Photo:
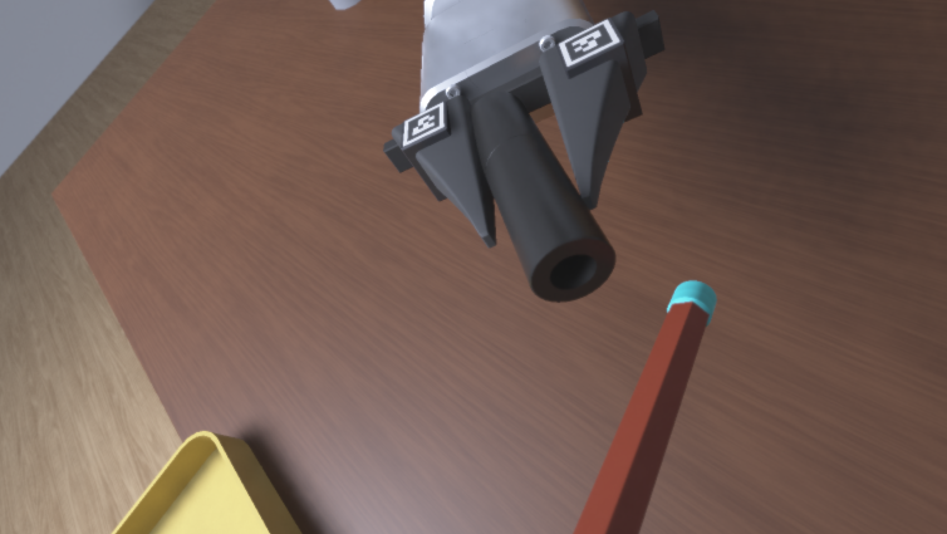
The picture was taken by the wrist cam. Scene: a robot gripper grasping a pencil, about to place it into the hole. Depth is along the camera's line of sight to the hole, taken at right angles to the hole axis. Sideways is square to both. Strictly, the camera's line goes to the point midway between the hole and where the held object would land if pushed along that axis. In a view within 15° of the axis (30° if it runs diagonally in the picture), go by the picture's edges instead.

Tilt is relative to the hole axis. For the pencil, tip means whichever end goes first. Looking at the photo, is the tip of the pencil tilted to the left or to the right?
To the right.
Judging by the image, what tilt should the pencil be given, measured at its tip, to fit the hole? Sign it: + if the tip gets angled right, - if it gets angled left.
-29°
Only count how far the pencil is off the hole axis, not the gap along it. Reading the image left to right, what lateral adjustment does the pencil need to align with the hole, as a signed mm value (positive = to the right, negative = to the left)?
-21.0 mm
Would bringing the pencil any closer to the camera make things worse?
No
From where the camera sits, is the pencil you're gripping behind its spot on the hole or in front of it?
Behind
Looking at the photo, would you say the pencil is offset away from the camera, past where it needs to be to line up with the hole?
Yes
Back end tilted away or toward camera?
toward
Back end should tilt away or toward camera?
away
